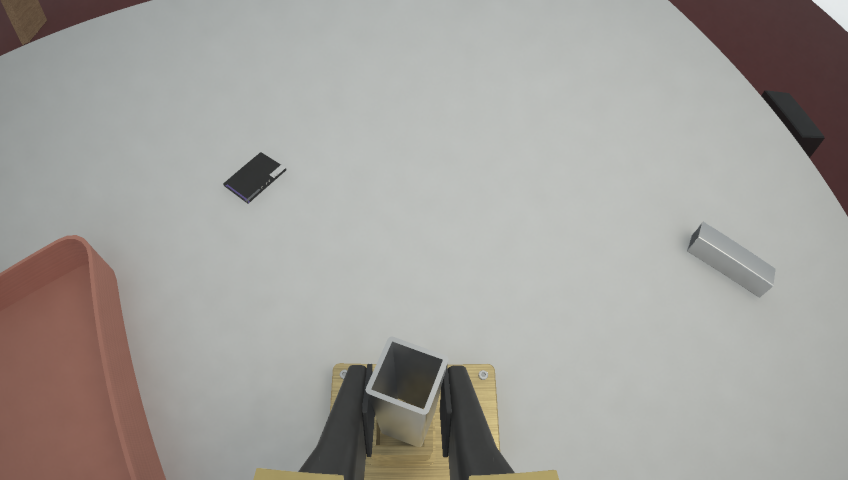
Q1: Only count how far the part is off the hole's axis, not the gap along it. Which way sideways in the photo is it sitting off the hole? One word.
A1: right
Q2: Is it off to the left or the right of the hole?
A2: right
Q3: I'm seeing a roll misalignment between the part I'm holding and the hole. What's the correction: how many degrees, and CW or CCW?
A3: 21° CCW
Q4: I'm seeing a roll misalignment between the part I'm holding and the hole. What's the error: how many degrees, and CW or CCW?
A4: 21° CW
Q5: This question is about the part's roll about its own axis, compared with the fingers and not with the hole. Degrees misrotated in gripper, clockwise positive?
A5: +21°
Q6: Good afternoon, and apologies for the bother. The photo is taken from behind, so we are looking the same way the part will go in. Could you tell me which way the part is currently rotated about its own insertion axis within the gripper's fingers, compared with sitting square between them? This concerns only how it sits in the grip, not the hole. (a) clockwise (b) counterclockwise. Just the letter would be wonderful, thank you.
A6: a
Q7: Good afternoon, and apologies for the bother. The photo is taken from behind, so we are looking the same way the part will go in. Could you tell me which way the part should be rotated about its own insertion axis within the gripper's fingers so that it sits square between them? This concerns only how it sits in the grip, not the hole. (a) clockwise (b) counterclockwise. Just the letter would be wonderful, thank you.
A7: b
